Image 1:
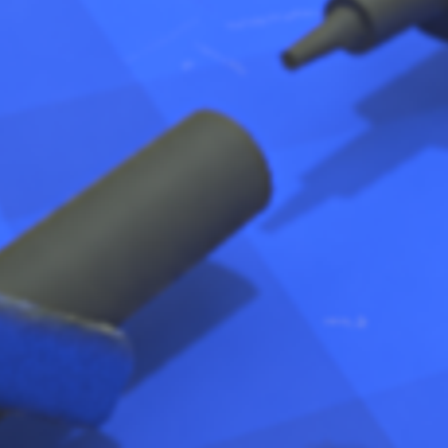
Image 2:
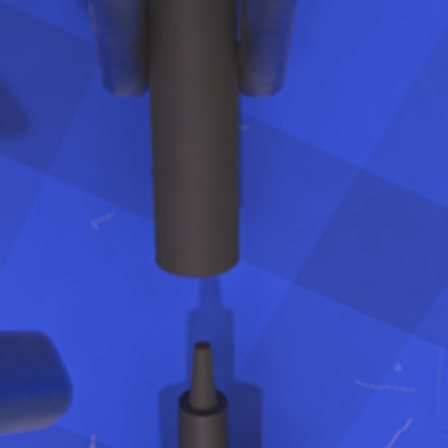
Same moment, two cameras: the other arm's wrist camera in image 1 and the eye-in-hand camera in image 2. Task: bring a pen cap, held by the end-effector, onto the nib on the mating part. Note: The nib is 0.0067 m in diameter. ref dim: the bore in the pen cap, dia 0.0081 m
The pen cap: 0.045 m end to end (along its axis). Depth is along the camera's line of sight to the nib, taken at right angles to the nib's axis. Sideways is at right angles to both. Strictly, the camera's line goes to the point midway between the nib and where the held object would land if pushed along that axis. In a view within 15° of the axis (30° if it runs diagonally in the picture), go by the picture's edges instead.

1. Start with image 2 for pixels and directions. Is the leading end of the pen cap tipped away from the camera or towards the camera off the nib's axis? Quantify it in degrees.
4 degrees towards
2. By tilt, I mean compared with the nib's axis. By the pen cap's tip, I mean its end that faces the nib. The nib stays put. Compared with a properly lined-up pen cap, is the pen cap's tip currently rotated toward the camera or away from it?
The tip is rotated 4° toward the camera.
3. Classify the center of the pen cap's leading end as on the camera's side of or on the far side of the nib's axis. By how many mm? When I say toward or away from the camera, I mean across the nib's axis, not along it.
5.3 mm to the far side
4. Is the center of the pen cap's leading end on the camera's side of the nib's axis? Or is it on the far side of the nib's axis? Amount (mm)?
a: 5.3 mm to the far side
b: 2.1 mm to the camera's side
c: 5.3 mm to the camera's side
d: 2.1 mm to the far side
a
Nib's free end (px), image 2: (202, 345)
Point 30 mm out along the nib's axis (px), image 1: (14, 225)
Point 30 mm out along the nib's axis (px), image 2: (200, 103)
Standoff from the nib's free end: 8.3 mm
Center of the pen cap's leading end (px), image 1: (229, 160)
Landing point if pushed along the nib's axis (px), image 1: (296, 117)
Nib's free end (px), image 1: (288, 61)
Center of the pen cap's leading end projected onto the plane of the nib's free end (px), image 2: (197, 321)
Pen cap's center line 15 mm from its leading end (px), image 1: (97, 259)
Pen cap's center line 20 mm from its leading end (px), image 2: (193, 97)
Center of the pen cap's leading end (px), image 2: (197, 261)
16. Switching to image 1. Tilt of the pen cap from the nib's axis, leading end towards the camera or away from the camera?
Towards
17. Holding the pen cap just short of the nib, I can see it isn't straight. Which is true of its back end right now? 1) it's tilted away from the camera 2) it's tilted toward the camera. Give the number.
1
